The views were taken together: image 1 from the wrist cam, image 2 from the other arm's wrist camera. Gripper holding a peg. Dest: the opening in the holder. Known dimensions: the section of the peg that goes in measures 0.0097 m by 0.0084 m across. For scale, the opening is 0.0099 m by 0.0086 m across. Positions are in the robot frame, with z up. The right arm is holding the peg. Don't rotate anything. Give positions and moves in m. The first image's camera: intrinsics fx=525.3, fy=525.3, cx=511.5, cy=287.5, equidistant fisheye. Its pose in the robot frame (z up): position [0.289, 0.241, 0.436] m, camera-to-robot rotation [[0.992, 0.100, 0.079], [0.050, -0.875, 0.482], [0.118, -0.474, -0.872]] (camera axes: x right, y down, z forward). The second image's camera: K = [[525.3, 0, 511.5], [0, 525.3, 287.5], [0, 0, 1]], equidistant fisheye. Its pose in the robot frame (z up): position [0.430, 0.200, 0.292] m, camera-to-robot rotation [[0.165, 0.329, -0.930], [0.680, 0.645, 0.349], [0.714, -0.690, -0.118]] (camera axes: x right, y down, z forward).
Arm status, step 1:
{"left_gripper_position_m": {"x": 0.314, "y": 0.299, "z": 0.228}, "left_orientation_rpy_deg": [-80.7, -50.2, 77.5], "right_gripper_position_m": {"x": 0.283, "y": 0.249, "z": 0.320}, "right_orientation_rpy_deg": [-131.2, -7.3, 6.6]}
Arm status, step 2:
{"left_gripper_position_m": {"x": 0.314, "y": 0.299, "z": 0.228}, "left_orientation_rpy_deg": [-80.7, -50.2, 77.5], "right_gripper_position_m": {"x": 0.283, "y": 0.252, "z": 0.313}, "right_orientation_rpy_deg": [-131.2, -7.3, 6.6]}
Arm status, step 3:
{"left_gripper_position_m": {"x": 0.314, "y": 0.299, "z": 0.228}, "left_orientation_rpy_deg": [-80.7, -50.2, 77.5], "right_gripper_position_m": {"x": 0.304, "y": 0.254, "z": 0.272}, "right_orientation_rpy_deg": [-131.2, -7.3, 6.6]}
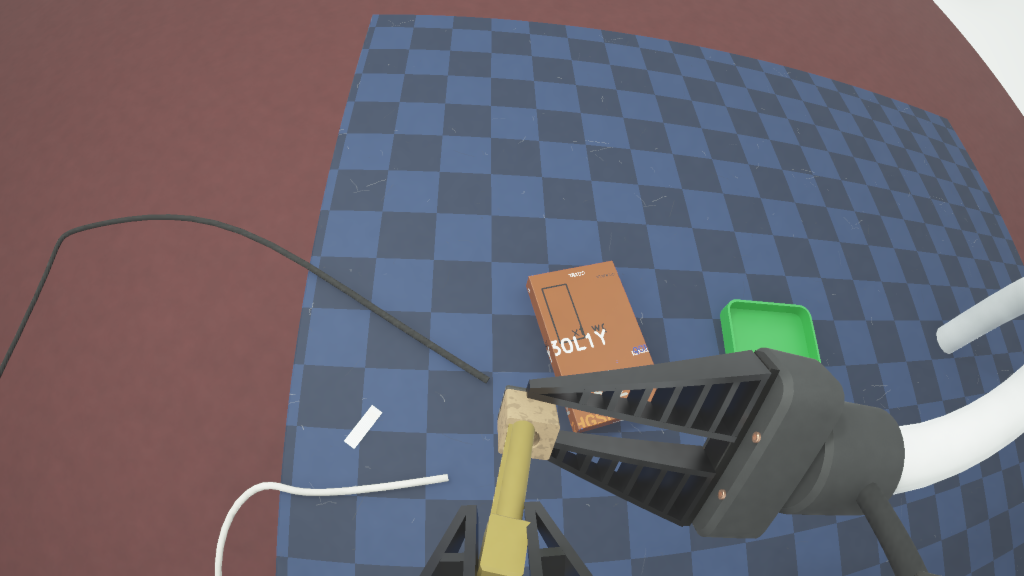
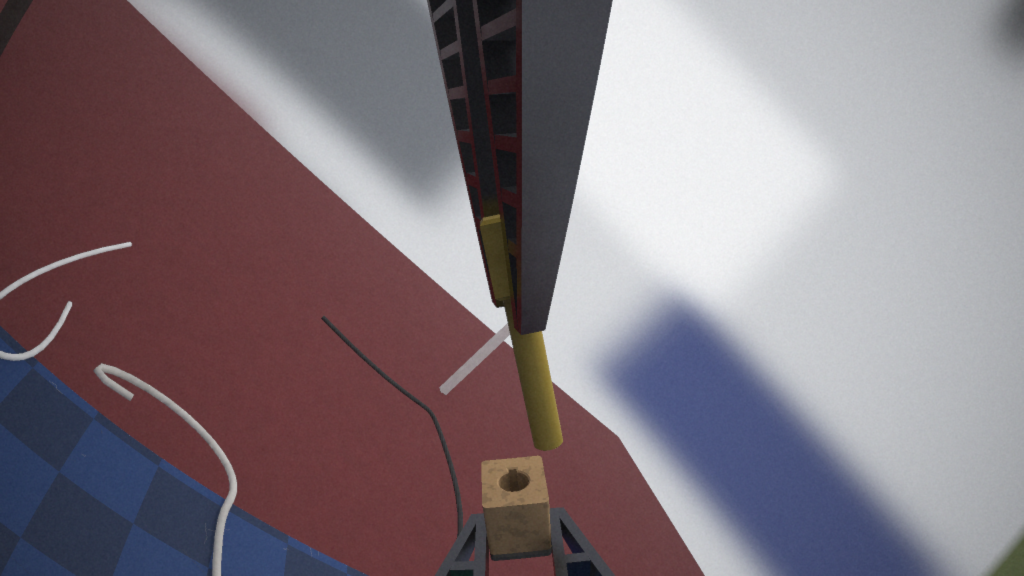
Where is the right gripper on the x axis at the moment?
0.304
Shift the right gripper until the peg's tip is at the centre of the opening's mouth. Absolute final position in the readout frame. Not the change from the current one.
{"x": 0.308, "y": 0.253, "z": 0.258}
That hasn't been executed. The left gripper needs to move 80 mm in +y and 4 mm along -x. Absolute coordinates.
{"x": 0.310, "y": 0.379, "z": 0.228}
